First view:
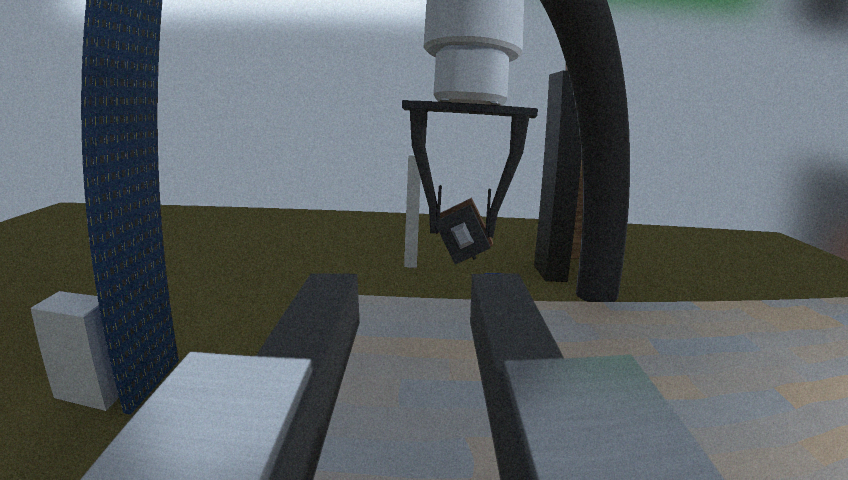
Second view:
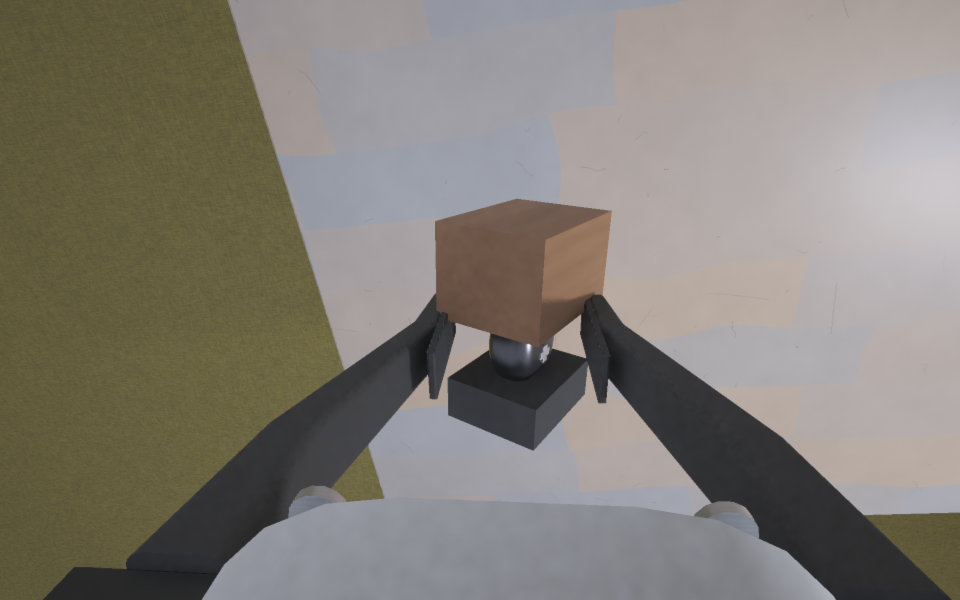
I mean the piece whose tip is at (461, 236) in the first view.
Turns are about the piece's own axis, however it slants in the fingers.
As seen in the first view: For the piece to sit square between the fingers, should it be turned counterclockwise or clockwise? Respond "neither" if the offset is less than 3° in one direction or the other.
clockwise
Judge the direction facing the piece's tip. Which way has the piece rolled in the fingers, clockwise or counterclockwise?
counterclockwise
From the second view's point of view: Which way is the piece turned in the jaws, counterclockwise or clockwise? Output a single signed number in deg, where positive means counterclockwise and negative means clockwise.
-29.8
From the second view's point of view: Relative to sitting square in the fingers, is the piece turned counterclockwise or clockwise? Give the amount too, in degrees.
29.8° clockwise
